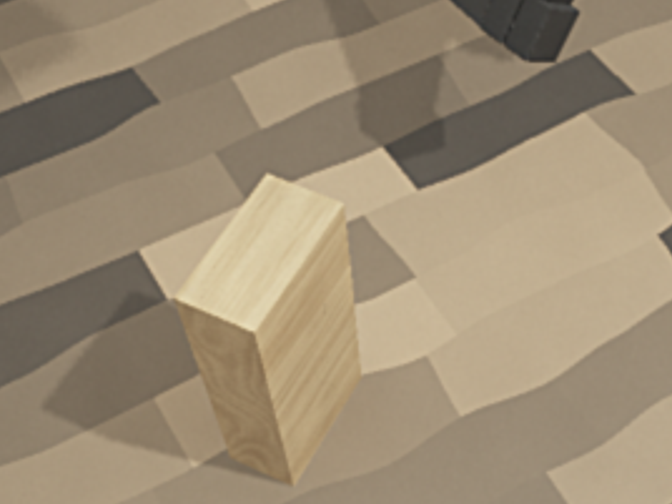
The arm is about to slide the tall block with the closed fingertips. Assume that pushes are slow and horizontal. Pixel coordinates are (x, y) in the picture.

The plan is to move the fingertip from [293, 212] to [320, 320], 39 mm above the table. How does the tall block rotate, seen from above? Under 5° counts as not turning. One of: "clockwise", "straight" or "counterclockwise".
clockwise
